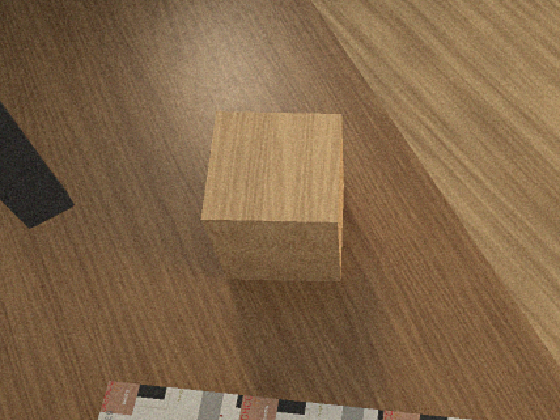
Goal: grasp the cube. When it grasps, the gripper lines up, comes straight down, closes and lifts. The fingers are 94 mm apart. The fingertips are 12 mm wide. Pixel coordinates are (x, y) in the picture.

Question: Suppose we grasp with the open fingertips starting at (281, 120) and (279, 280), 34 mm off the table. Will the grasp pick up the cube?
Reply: Yes.
